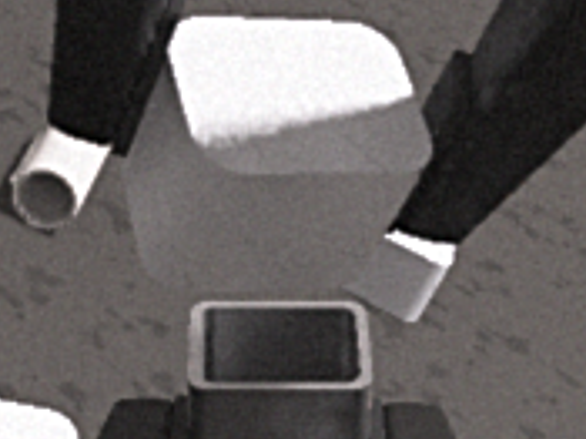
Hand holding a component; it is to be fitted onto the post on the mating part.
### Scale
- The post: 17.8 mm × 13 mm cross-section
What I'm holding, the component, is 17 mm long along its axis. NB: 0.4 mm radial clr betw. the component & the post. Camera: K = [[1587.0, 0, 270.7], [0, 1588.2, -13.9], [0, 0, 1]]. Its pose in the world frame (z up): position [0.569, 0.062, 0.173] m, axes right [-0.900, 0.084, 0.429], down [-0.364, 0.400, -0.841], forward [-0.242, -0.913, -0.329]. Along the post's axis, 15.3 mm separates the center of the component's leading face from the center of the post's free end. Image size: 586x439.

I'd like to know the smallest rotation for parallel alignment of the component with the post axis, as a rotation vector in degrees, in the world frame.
[14, 16, -8]
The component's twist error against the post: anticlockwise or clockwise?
The twist error is anticlockwise.
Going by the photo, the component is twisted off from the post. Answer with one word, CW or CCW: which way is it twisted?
CCW
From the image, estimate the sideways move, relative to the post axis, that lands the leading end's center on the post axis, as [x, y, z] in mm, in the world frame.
[-3.4, 0.5, 1.5]
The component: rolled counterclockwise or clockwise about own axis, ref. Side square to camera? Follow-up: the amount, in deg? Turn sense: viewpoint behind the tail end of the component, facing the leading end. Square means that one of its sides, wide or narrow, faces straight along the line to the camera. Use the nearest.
Counterclockwise, 34°
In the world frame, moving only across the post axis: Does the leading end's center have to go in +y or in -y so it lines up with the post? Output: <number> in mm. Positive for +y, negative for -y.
0.5
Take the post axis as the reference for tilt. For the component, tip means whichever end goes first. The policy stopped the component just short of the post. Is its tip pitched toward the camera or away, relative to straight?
Its tip is pitched away from the camera.
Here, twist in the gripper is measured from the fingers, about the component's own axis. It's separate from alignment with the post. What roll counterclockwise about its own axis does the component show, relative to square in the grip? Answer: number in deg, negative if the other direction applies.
21
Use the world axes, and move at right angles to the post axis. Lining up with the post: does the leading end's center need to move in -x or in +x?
-x
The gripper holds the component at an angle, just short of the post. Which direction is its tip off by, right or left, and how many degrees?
Left, 17 degrees
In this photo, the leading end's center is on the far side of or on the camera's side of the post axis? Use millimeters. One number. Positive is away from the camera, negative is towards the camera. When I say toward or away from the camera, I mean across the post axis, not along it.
0.2
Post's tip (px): (279, 343)
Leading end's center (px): (242, 214)
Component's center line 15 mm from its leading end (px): (292, 111)
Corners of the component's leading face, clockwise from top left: (112, 141), (324, 142), (374, 288), (147, 296)
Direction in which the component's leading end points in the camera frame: [-0.31, 0.70, 0.65]
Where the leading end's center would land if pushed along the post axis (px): (241, 341)
